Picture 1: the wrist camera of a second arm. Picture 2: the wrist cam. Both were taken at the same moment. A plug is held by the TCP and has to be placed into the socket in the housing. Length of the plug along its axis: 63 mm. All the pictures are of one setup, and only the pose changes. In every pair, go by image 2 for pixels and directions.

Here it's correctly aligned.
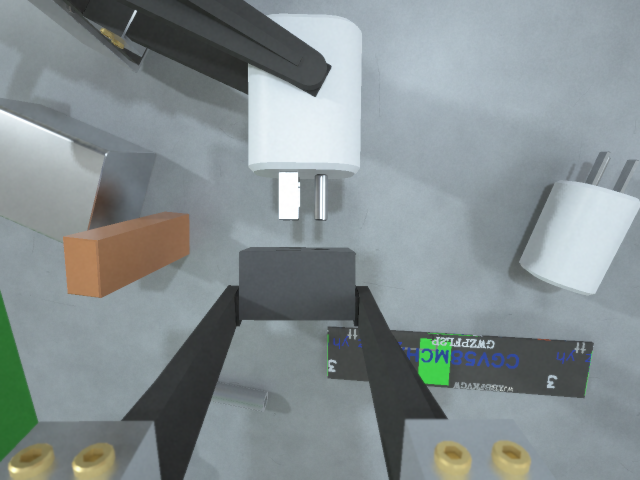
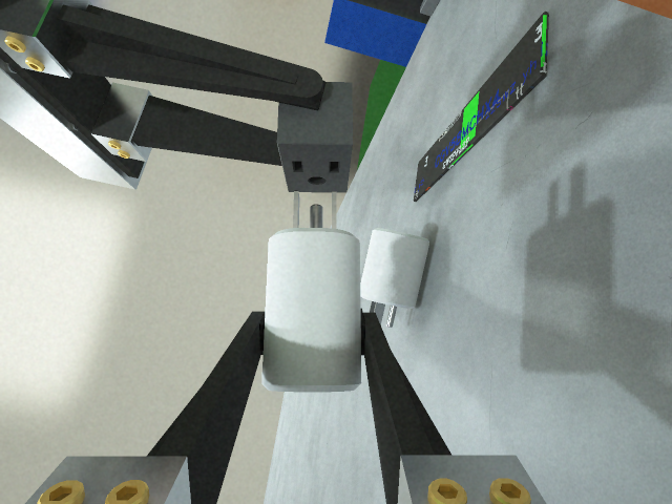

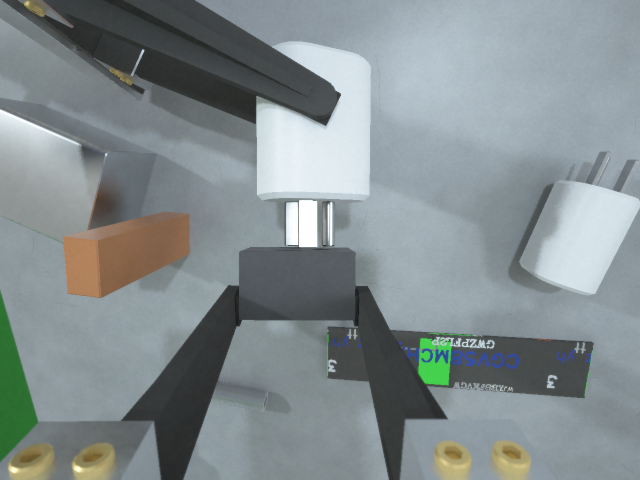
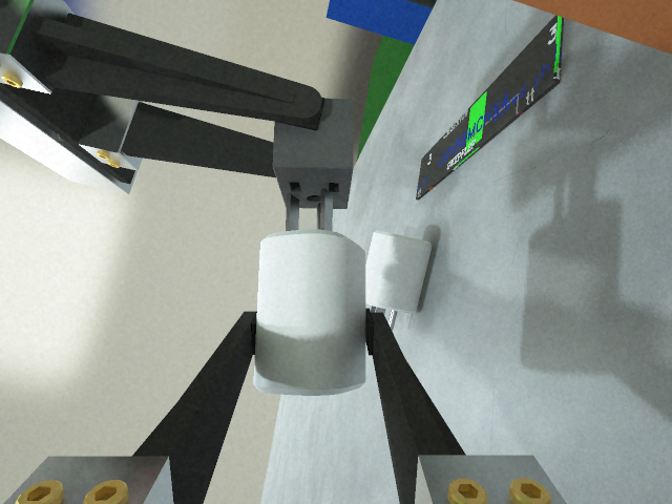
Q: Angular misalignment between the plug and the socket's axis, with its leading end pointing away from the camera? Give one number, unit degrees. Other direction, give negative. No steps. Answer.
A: 0

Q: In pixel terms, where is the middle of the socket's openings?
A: (315, 192)

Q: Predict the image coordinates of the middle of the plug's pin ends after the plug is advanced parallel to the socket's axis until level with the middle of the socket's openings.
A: (316, 196)
